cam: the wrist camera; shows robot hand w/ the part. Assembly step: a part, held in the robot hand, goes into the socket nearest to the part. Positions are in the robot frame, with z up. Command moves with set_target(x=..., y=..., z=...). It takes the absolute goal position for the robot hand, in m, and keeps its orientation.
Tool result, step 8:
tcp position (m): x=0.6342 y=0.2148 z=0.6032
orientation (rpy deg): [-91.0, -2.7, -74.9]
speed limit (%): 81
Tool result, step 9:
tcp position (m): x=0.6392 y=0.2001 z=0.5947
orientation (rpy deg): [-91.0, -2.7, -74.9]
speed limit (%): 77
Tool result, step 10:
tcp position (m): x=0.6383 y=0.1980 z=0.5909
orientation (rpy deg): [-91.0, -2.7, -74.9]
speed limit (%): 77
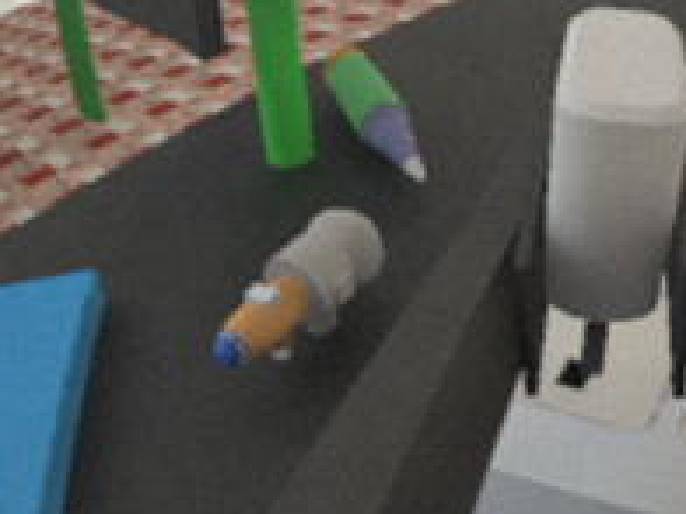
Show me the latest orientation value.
[-91.0, -2.7, -74.9]

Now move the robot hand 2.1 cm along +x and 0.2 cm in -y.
set_target(x=0.6593, y=0.1960, z=0.5909)
